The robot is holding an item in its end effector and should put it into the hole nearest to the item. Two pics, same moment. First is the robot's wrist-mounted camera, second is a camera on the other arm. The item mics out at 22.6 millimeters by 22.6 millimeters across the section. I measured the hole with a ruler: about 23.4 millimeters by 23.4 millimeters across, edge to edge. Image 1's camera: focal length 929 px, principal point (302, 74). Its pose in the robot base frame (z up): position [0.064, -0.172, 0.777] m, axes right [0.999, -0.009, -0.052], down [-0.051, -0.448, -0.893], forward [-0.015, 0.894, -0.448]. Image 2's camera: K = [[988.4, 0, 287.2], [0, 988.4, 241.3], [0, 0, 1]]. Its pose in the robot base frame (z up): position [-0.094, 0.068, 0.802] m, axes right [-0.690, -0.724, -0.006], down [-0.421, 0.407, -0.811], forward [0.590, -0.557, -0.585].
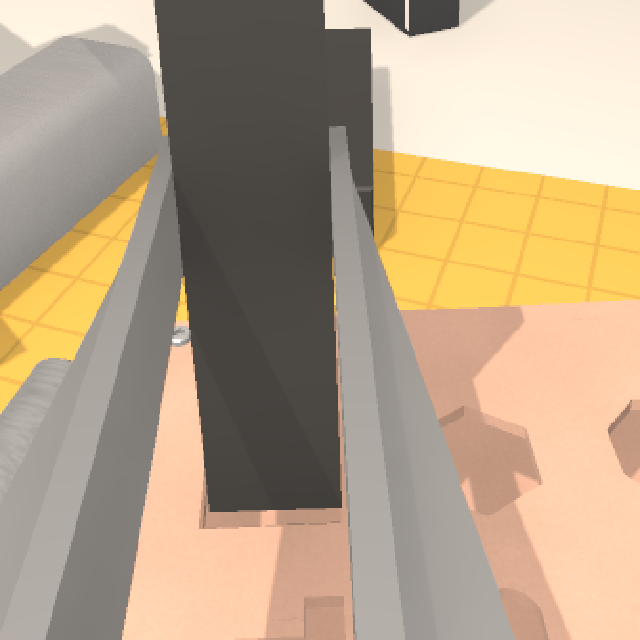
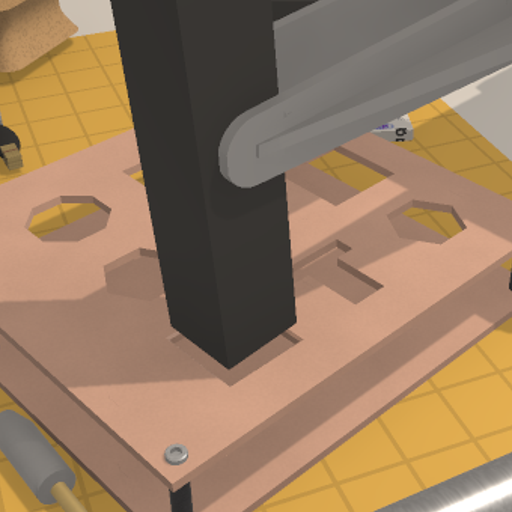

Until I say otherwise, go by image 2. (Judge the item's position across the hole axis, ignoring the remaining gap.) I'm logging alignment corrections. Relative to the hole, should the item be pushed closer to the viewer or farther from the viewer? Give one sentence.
It should be pushed closer to the viewer.
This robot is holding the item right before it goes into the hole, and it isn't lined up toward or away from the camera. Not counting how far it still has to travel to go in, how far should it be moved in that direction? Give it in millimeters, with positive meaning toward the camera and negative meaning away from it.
+1.8 mm
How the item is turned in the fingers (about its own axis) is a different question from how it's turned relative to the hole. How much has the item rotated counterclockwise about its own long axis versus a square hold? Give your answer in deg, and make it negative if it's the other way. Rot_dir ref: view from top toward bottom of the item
0
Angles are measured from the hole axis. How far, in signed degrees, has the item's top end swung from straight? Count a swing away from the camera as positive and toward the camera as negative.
-2°
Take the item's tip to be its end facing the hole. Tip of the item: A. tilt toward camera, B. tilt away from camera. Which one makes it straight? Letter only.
A
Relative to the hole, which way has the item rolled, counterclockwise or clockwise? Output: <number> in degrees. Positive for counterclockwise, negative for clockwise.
0
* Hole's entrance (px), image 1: (271, 466)
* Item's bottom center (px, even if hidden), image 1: (277, 461)
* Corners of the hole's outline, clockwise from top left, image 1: (212, 419), (332, 414), (337, 519), (202, 525)
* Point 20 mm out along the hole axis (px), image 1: (263, 385)
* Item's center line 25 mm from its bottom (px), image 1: (269, 350)
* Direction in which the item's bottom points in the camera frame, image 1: [0.04, 0.92, 0.38]
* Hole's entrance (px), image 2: (234, 338)
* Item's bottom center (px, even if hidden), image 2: (233, 326)
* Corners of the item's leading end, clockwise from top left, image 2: (175, 328), (238, 287), (293, 325), (229, 369)
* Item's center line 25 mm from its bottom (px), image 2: (223, 249)
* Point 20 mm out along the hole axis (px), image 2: (231, 276)
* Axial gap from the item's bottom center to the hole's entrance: 2.5 mm
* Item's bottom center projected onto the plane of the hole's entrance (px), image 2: (234, 334)
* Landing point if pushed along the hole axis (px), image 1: (278, 471)
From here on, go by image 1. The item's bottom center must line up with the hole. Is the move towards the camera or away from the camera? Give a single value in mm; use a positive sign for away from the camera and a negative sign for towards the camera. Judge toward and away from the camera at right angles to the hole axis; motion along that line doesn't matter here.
1.3
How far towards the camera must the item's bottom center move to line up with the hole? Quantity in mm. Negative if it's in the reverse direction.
-1.3
